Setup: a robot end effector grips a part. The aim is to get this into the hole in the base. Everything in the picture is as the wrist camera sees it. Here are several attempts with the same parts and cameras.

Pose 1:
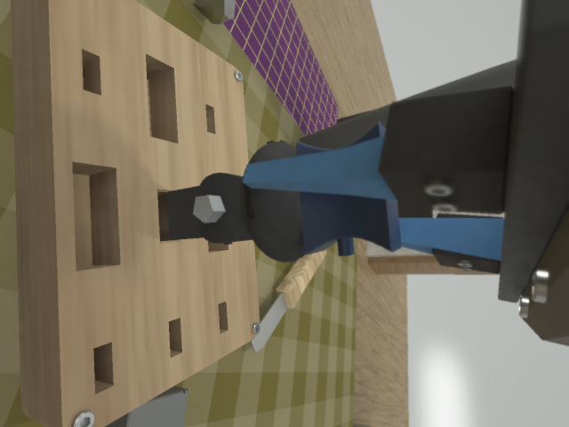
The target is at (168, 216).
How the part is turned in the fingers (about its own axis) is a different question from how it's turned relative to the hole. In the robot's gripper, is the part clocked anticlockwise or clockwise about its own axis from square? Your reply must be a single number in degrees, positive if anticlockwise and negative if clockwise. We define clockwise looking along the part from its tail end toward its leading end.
19.0
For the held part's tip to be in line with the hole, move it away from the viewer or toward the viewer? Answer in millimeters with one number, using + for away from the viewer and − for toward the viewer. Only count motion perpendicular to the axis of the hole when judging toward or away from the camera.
-0.3

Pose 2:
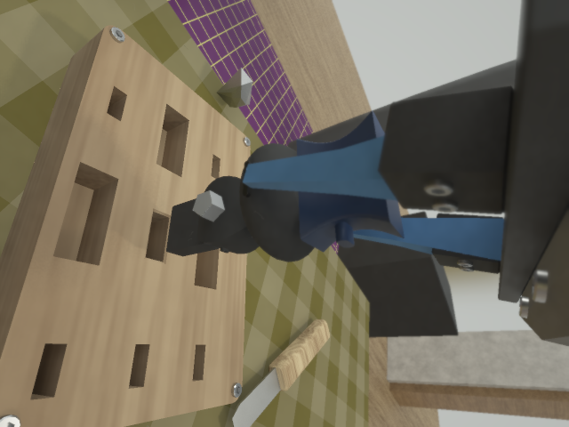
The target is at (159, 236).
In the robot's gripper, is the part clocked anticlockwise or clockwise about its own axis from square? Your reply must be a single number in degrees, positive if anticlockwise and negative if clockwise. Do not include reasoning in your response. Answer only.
0.0
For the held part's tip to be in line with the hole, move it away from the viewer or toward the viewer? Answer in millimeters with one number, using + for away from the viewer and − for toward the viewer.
0.0

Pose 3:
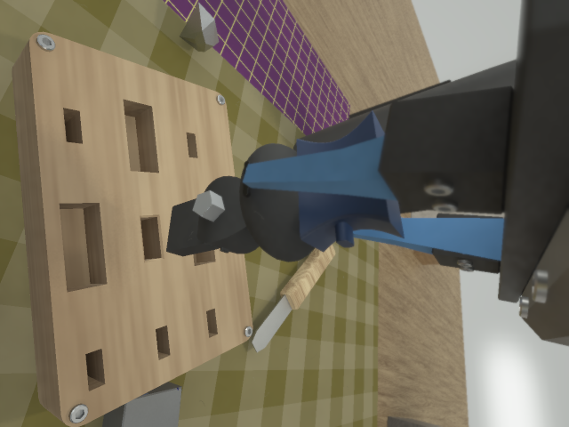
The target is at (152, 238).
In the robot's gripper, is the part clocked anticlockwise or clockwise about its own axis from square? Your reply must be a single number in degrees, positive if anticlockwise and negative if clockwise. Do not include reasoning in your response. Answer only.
0.0
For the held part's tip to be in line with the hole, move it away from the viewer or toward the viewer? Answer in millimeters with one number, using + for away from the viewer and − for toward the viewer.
5.8

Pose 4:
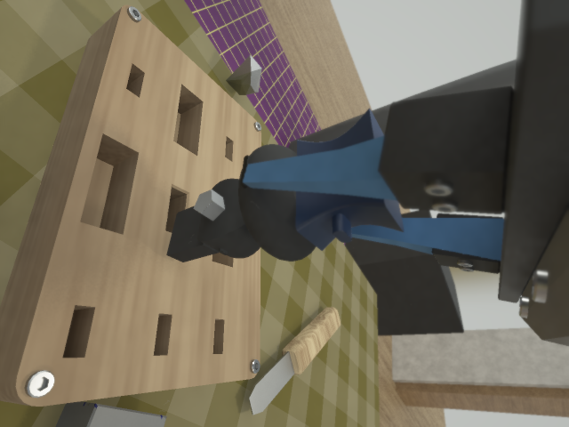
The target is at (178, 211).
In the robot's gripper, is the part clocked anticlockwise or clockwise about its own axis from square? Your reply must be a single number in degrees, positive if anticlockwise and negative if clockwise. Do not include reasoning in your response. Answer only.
-8.5
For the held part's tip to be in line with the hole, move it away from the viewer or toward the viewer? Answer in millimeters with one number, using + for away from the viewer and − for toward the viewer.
6.9

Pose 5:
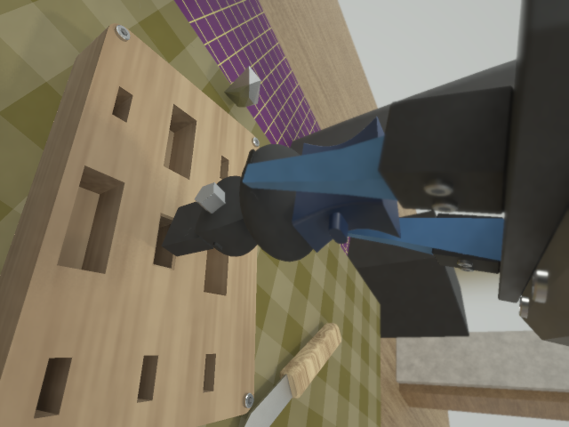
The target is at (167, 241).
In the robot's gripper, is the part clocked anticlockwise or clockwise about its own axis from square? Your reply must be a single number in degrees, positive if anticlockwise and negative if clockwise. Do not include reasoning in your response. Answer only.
-16.7
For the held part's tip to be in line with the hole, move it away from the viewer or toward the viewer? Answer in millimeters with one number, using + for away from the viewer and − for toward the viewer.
-2.4

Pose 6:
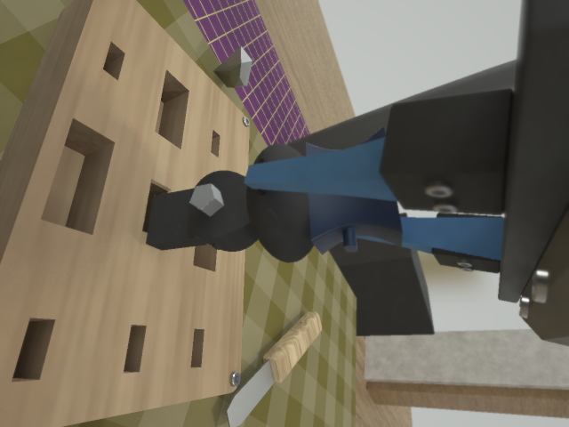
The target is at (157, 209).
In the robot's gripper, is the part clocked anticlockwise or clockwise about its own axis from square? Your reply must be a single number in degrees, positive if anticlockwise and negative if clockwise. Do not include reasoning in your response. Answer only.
0.0
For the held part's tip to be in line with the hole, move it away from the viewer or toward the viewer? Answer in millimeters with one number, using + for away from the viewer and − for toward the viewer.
3.4

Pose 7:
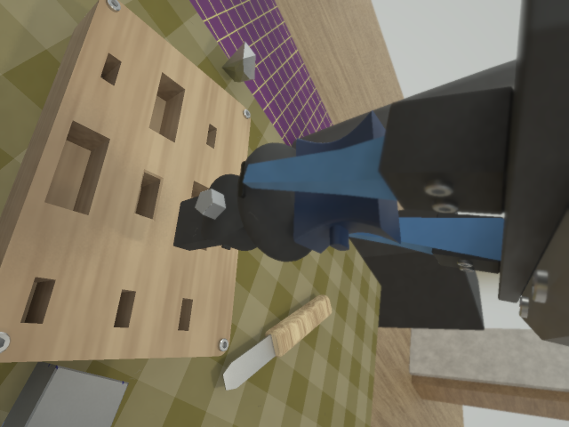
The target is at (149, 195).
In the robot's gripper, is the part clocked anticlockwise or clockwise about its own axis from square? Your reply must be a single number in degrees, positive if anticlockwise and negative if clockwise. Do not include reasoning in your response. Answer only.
0.1

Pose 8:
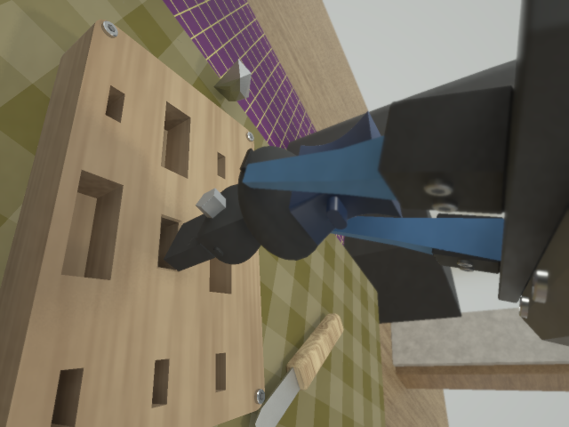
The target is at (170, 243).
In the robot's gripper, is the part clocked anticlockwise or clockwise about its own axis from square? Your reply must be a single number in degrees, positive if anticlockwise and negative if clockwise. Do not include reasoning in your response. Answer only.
-25.2
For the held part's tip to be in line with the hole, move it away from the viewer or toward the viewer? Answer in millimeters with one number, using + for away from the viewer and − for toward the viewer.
-2.8
